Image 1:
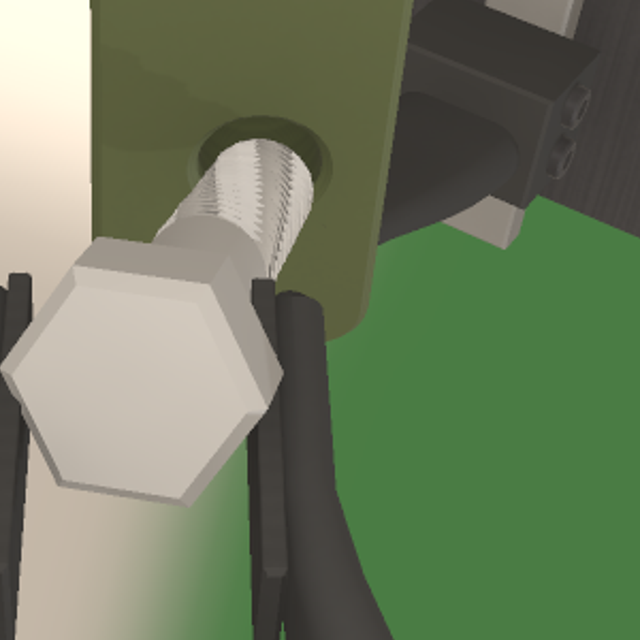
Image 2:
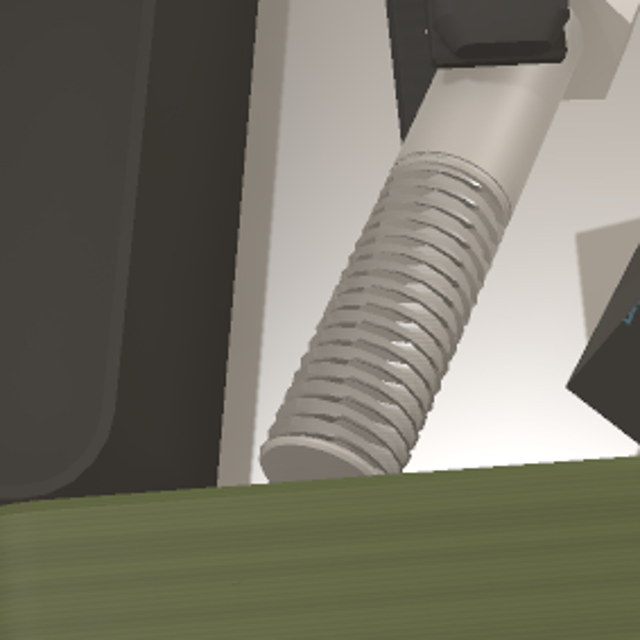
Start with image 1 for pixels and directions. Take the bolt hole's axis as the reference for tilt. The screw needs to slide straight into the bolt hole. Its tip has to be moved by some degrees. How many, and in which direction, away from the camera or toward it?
29 degrees, toward the camera.
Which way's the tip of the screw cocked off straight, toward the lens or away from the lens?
Away
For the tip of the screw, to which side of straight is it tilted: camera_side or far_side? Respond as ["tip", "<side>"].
["tip", "far_side"]
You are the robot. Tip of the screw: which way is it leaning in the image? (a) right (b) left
a
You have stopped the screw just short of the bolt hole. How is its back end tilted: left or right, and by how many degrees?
Left, 10°
